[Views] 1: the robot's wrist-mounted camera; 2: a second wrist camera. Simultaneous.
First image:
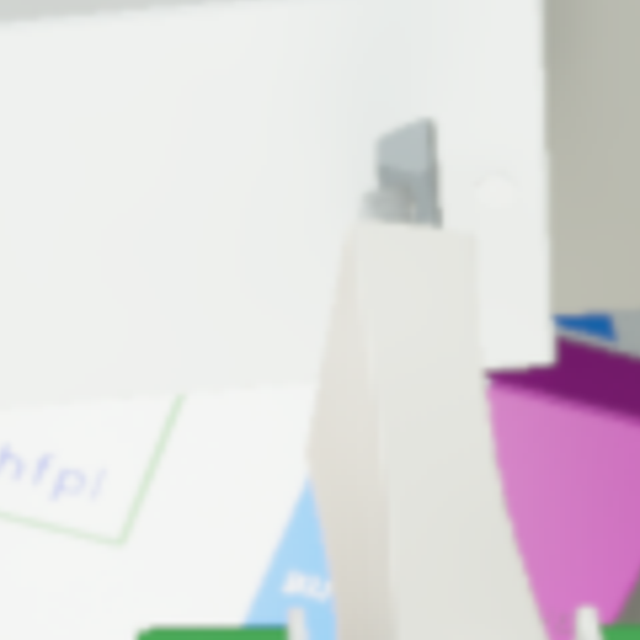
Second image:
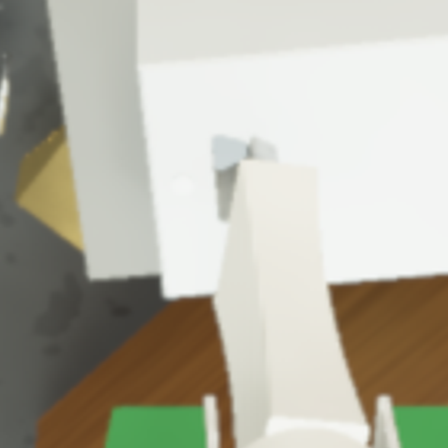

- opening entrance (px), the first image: (409, 195)
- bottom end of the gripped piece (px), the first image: (374, 246)
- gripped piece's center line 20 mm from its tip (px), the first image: (404, 478)
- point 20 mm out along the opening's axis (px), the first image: (444, 425)
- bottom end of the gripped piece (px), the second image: (256, 175)
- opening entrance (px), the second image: (232, 179)
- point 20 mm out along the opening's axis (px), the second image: (246, 311)
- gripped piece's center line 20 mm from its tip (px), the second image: (274, 314)
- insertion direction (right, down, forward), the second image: [0.00, -0.52, 0.86]
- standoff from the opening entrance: 2 mm
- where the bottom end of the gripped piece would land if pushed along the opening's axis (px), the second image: (255, 162)
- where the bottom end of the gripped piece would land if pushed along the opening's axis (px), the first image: (371, 222)
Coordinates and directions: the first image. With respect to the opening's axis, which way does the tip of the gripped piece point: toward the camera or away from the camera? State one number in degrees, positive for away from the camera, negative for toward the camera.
1
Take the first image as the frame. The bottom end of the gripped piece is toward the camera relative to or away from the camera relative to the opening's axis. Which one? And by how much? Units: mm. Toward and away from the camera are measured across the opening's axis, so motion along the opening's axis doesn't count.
1 mm away
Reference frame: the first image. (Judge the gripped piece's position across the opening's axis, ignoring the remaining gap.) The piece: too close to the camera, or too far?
Too far
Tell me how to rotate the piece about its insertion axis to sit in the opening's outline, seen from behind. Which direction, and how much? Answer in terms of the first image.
Counterclockwise, 13 degrees
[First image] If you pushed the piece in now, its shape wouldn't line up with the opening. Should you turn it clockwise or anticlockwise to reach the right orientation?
Turn it anticlockwise.
